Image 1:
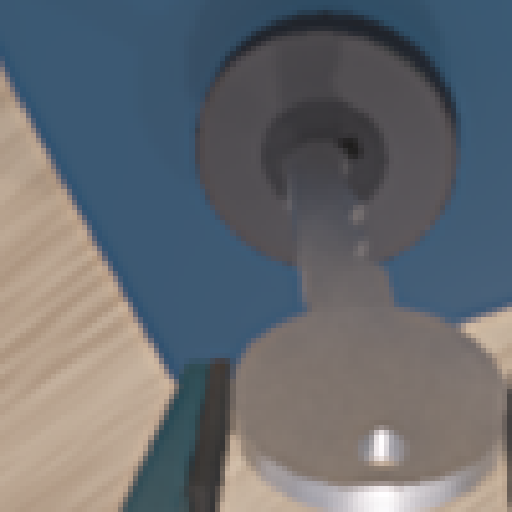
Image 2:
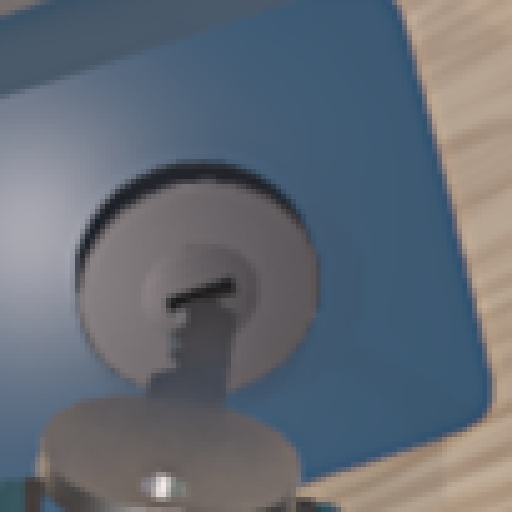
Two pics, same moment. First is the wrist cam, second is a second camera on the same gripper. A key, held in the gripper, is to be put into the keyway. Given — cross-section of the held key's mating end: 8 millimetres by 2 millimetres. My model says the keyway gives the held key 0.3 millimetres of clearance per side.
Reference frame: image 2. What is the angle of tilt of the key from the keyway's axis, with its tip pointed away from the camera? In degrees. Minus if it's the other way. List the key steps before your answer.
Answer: Tip at (204, 307)
30 mm back along its center line: (181, 413)
If it were straight, that would be at (239, 451)
The difference has a component of 45.8 px towards the camera
At about 8.21 px/mm, that's 45.8 / 8.21 = 5.6 mm
Its rear end leans asin(5.6 / 30) = 11° that way, so its tip points away from the camera
Answer: 11
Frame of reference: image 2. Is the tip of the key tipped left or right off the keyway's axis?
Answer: Right
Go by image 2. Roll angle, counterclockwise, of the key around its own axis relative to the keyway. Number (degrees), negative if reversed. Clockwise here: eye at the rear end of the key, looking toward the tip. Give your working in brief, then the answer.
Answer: Across its tip, its midline runs from (194, 306) to (214, 309)
Matched to the keyway, that would run from (194, 310) to (214, 305)
So it's rolled about 25° clockwise
Answer: -25
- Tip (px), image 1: (319, 148)
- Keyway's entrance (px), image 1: (324, 157)
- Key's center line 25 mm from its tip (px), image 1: (346, 288)
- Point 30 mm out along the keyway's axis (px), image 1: (290, 296)
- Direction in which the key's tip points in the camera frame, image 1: [-0.16, -0.53, 0.83]
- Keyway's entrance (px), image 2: (200, 295)
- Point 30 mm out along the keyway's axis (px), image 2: (235, 437)
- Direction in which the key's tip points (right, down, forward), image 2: [0.17, -0.24, 0.96]
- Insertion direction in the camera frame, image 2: [-0.03, -0.38, 0.93]
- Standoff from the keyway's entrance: 0.5 mm
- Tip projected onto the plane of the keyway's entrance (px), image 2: (203, 305)
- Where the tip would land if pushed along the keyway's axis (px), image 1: (319, 146)
